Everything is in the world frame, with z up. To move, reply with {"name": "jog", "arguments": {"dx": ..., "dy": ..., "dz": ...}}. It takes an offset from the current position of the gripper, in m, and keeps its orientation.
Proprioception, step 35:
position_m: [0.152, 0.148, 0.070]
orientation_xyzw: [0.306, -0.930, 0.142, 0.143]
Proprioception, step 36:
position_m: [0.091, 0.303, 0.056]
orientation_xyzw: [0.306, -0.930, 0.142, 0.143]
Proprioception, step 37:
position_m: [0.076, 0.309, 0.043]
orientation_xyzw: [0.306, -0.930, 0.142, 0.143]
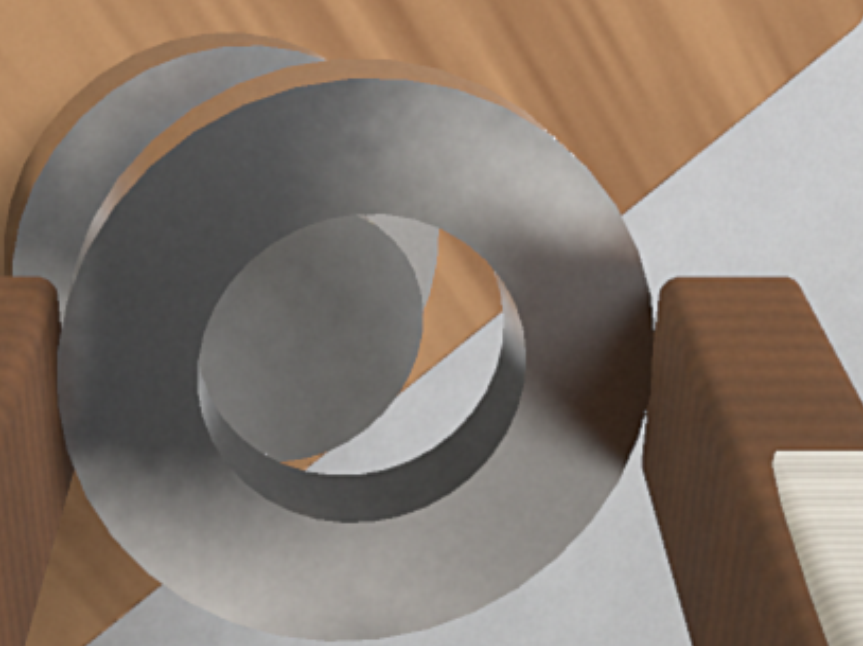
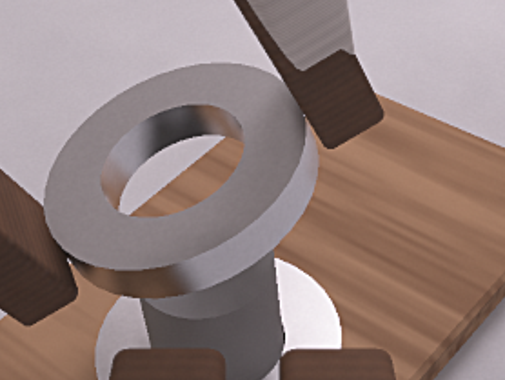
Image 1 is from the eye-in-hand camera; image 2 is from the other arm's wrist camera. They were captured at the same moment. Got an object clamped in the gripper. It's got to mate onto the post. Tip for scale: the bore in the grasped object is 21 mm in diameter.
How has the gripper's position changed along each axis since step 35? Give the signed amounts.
[-0.076, 0.161, -0.027]
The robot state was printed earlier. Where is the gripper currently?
[0.076, 0.309, 0.043]
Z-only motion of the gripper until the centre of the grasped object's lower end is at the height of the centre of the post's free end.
{"name": "jog", "arguments": {"dx": 0.000, "dy": 0.000, "dz": -0.011}}
